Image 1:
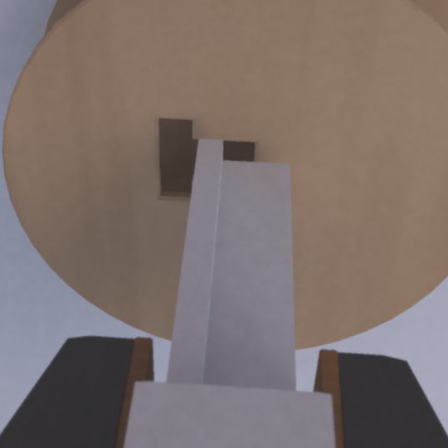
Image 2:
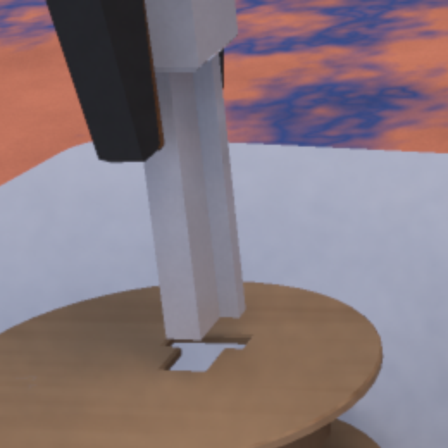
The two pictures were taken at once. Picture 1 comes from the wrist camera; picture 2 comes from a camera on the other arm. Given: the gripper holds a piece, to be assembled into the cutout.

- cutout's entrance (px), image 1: (206, 162)
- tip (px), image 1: (243, 179)
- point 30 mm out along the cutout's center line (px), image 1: (187, 318)
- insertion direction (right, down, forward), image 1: [0.08, -0.63, 0.78]
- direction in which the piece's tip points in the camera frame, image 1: [0.07, -0.61, 0.79]
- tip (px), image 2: (197, 323)
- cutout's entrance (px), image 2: (197, 351)
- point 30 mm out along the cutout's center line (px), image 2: (172, 168)
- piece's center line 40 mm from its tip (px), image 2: (166, 65)
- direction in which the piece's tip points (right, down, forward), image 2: [0.11, 0.87, 0.49]
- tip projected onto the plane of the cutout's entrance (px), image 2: (202, 366)
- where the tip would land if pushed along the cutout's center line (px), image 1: (245, 148)

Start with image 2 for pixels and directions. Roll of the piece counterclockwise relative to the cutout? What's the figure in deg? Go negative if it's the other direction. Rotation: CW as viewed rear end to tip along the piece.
0

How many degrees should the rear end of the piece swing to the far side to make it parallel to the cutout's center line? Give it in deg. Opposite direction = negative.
1

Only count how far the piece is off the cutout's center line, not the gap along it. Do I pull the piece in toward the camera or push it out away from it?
Push it out away from the camera, 6 mm.

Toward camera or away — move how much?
6 mm away from the camera.

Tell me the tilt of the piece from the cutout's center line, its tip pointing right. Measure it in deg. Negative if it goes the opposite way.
-1

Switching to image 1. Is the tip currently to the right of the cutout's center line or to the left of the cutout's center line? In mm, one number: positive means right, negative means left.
5
